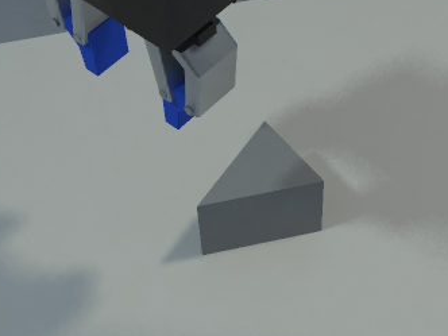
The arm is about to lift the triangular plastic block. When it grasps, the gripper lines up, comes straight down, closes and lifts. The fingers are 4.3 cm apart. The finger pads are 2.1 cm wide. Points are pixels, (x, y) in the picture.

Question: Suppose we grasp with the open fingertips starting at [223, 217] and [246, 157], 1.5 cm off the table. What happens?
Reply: A finger hits the triangular plastic block on the way in.
